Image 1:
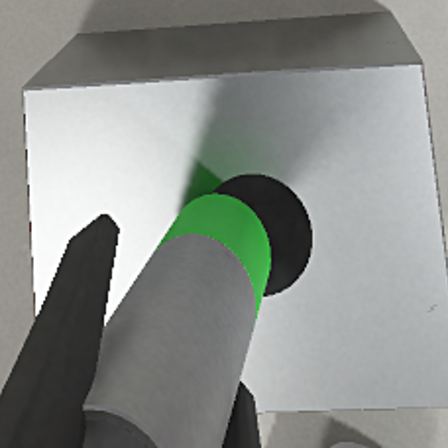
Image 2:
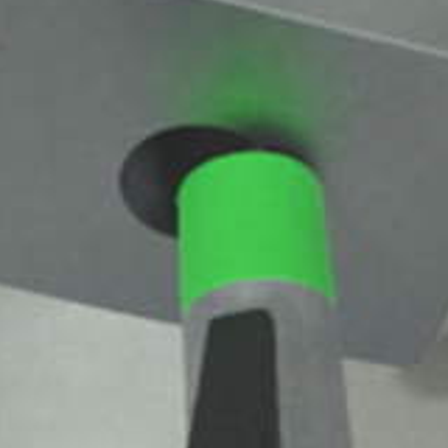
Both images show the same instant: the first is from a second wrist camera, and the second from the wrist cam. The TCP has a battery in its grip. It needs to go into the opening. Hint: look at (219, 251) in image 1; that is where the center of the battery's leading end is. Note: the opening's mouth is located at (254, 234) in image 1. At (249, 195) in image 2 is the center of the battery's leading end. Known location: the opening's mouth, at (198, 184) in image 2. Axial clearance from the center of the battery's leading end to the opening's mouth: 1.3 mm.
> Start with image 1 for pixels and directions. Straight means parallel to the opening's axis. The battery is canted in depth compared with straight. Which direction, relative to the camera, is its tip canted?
Away from the camera

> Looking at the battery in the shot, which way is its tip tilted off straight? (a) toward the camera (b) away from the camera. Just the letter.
b

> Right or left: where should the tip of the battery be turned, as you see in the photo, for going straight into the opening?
left

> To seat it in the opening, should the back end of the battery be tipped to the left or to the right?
right

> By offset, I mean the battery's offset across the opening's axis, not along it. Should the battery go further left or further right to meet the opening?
right

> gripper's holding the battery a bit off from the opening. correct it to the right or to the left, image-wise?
to the right

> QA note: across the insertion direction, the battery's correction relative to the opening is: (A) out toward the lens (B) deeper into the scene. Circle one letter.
A

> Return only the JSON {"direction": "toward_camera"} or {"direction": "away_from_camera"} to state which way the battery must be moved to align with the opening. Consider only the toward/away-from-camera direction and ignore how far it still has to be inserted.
{"direction": "toward_camera"}
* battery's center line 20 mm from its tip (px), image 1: (186, 323)
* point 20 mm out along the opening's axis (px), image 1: (249, 332)
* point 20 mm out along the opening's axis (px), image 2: (195, 330)
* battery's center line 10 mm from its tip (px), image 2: (255, 276)
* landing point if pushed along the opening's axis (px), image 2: (249, 186)
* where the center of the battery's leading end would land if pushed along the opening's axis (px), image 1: (220, 246)

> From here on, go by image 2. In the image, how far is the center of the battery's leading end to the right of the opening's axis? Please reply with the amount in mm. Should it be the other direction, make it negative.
+5

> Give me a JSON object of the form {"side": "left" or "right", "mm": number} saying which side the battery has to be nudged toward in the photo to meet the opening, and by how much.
{"side": "left", "mm": 5}
